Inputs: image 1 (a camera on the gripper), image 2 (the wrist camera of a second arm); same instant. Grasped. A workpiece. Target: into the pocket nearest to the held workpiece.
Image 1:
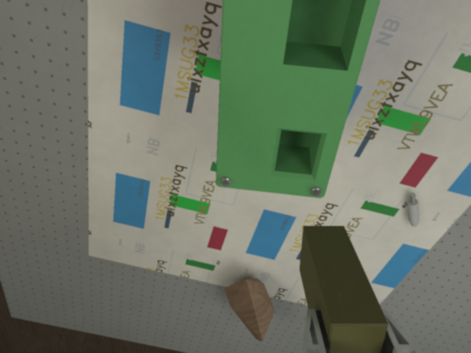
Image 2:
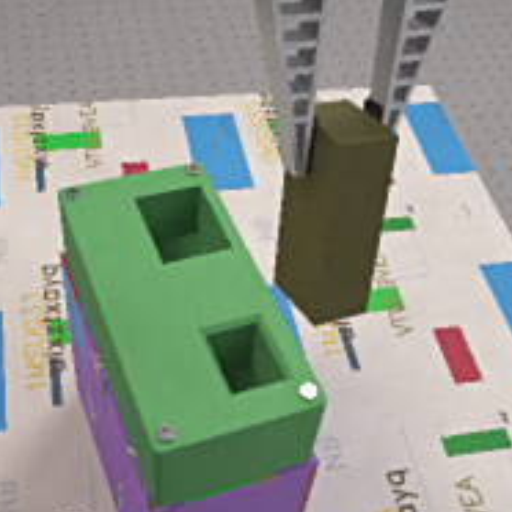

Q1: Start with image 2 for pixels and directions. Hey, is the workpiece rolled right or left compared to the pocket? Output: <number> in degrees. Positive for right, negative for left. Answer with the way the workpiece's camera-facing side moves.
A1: 4
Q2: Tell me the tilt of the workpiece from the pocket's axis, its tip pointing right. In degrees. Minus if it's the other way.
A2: 3
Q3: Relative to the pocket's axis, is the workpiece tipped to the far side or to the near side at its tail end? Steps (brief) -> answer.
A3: If it were straight, the workpiece would be seen about 42° from end-on
It's seen about 56° from end-on
Its tail end leans 56 - 42 = 14° to the far side, so its tip points to the near side
Final answer: far side
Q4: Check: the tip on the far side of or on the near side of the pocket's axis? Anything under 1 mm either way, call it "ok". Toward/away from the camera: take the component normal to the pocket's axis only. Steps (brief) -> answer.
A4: Image 2: tip at (318, 298), pocket at (245, 353)
Image 1: tip at (320, 247), pocket at (297, 155)
Let g be the gap along the axis, d the offset away from image 2's camera, and s the offset to the right in image 2
s ≈ 19.4 mm
In image 2 it looks 18.6 mm out along the axis: 0.6 g + 0.8 d - 0.05 s = 18.6
In image 1 it looks 41.3 mm out along the axis: 0.59 g - 0.59 d + 0.54 s = 41.3
Solving: g = 43.8 mm, d = -8.4 mm
Final answer: near side
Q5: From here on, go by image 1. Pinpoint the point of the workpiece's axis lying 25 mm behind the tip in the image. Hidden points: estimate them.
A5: (333, 286)
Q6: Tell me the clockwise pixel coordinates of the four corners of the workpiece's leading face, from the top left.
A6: (304, 226), (342, 226), (336, 267), (300, 267)
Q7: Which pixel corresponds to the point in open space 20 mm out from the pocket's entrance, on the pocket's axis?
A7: (298, 181)
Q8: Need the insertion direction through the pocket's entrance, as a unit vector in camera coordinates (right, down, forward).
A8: [0.10, -0.64, 0.77]
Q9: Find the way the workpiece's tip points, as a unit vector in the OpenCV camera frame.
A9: [0.00, -0.44, 0.90]
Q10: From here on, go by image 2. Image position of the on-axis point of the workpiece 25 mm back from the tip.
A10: (329, 223)
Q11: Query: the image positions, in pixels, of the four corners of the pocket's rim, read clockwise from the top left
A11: (204, 331), (257, 318), (287, 375), (232, 391)
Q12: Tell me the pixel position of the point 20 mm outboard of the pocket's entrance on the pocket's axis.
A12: (250, 316)
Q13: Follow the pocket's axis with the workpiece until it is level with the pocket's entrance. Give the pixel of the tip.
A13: (298, 383)
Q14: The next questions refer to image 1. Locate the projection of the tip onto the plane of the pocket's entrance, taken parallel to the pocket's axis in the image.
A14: (314, 183)
